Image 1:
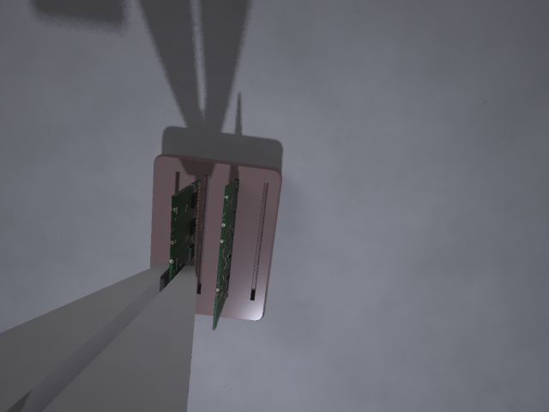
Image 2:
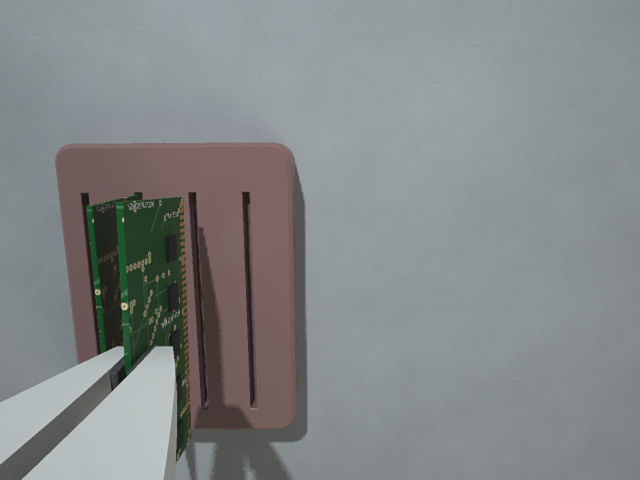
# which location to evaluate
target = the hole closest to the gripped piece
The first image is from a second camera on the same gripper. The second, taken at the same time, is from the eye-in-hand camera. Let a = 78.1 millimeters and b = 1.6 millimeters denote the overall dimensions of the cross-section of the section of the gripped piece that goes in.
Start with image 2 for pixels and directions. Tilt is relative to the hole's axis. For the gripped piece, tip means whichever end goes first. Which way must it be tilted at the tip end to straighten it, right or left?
left
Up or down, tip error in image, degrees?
Down 4°
